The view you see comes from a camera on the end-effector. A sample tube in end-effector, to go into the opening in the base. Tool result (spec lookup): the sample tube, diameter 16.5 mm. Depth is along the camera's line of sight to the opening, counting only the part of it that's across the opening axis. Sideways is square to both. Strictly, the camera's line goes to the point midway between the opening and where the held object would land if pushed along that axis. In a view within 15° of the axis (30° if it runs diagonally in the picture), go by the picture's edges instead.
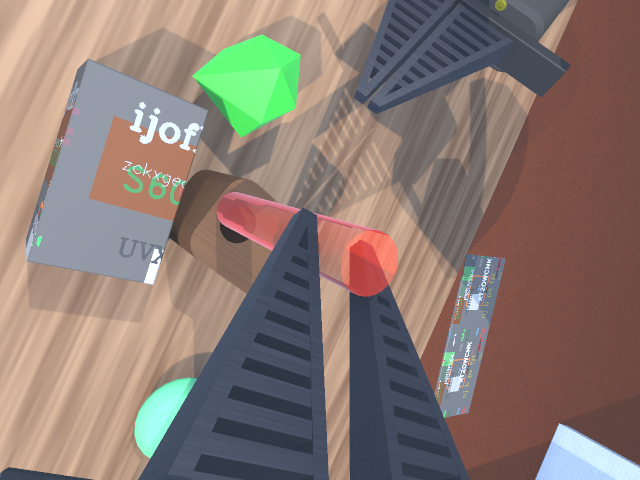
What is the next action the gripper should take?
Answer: Swing the sample tube's rear end 5 degrees farther from the camera, pivoting on its tip. Move the sample tube 5 mm down in the image and 5 mm farther from the camera. Then slide it straight in.

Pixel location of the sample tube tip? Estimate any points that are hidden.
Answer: (233, 210)

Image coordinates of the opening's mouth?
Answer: (238, 224)

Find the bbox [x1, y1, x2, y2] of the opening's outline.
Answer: [219, 205, 256, 243]

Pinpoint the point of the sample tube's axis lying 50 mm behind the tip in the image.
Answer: (275, 226)

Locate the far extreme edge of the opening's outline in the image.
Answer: (254, 231)

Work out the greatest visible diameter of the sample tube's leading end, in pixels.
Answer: 33 px

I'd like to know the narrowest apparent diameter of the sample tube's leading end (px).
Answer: 31 px

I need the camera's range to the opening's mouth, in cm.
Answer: 21.5 cm

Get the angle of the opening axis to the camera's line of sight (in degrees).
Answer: 25 degrees

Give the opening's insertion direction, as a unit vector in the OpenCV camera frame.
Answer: [-0.53, -0.21, 0.82]

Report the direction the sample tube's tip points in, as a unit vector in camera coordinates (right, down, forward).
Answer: [-0.46, -0.17, 0.87]

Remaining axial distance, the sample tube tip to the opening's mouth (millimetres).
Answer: 1 mm

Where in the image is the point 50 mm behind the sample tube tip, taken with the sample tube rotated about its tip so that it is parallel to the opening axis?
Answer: (285, 231)

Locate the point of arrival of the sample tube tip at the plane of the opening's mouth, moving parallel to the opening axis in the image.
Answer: (233, 209)

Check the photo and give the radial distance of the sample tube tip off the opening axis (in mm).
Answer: 7 mm
